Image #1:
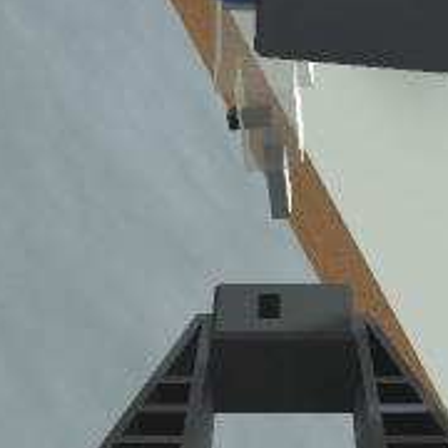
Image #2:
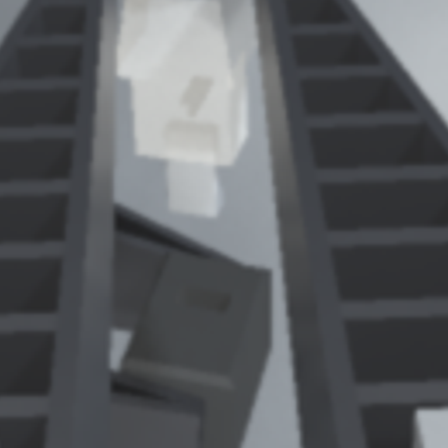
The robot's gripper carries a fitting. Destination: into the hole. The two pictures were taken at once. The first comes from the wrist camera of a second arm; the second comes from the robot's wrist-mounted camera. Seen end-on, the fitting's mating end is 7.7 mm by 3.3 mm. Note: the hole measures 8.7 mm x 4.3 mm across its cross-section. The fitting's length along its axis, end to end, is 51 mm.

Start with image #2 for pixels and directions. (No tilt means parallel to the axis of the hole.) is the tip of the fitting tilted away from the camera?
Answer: no
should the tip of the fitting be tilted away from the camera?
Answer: yes
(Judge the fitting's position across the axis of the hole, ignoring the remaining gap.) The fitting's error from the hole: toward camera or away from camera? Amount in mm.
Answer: Toward camera, 2.4 mm.
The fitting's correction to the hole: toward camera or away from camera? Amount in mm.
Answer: Away from camera, 2.4 mm.
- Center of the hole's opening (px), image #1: (268, 306)
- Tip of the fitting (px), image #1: (281, 208)
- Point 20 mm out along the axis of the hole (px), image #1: (267, 211)
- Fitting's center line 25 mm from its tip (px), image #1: (266, 73)
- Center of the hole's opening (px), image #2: (203, 298)
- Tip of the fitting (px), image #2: (195, 208)
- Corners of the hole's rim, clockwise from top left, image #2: (181, 285), (232, 294), (226, 312), (173, 303)
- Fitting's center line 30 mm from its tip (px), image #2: (186, 32)
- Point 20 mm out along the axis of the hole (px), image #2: (200, 200)
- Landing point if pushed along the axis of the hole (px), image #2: (199, 309)
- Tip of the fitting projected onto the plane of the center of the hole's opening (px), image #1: (281, 306)
